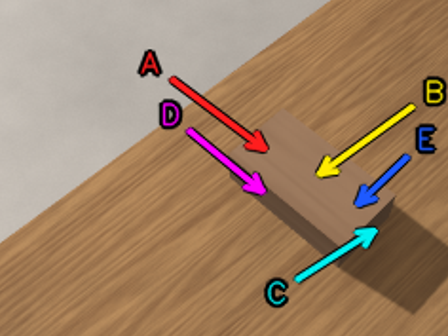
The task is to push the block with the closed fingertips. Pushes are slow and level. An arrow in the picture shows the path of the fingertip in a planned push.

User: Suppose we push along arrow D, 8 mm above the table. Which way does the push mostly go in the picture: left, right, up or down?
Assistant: right

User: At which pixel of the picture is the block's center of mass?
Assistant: [309, 185]

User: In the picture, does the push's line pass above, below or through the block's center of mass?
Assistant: Below it

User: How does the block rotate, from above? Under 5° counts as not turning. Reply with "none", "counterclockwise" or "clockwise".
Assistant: counterclockwise
